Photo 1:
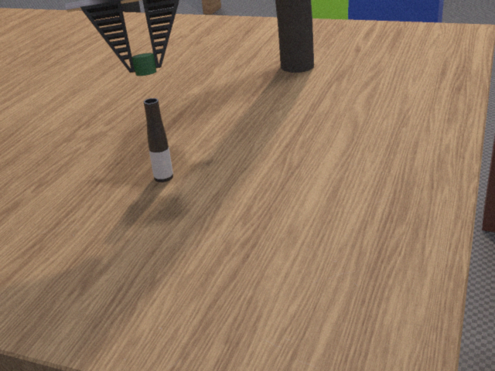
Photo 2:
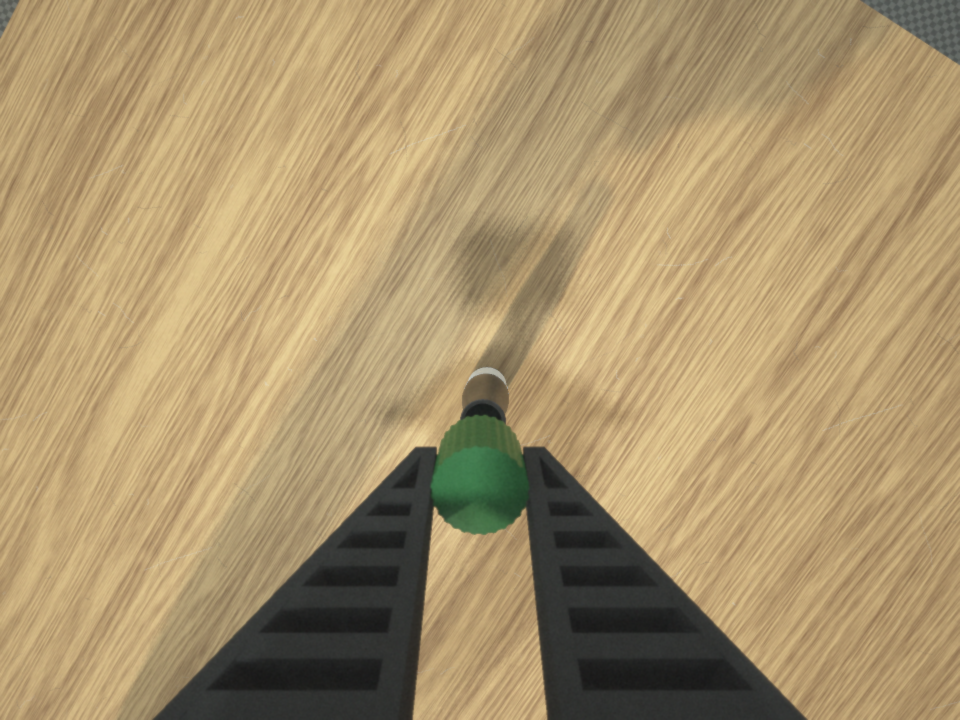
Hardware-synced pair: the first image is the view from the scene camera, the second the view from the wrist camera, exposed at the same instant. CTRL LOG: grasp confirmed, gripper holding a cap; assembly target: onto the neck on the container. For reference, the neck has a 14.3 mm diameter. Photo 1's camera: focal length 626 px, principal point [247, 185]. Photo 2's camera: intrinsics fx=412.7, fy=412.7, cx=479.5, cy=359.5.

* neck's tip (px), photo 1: [150, 100]
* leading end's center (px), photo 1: [146, 73]
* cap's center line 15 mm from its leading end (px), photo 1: [143, 57]
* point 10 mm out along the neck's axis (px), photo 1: [149, 91]
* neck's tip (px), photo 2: [482, 422]
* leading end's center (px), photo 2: [480, 453]
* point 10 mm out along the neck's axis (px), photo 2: [482, 430]
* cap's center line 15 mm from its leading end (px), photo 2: [480, 486]
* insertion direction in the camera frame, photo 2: [0.03, -0.07, 1.00]
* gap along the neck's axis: 27.1 mm
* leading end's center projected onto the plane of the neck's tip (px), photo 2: [482, 427]
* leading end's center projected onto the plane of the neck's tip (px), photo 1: [150, 100]

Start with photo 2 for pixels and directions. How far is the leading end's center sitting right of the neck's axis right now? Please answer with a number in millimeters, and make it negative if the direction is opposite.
0.0

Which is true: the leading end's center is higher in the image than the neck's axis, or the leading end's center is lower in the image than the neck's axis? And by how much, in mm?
lower, 1.6 mm

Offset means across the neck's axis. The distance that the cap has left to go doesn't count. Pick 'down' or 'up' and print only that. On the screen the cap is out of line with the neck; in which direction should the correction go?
up

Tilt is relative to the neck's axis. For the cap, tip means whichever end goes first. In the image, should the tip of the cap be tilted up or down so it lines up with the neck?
down

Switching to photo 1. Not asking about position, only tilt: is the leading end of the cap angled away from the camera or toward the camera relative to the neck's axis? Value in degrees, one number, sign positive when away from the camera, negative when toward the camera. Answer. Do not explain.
-9

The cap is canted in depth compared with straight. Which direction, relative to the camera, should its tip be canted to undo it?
Away from the camera
